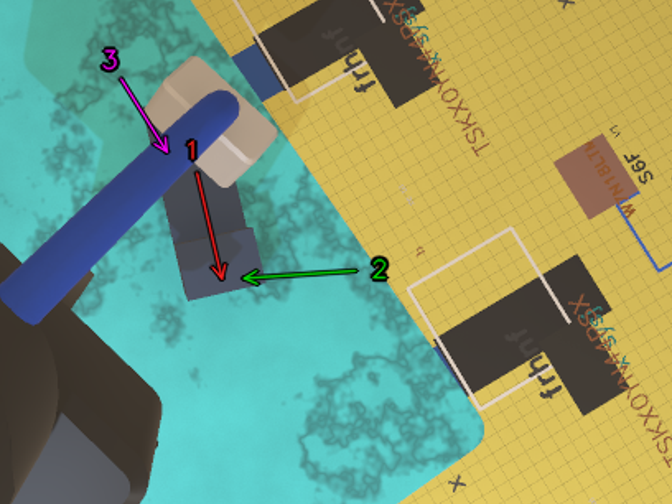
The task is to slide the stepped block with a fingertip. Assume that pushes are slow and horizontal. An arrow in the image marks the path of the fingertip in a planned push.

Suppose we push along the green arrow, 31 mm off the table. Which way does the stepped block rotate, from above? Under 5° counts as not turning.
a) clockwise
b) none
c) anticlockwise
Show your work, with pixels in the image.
The push goes from [356, 270] to [244, 278].
In the image, it goes mostly left.
The center of mass is at [205, 214].
The push's line passes below the center of mass.
Pushing left, below the center of mass, turns it clockwise.
Answer: a
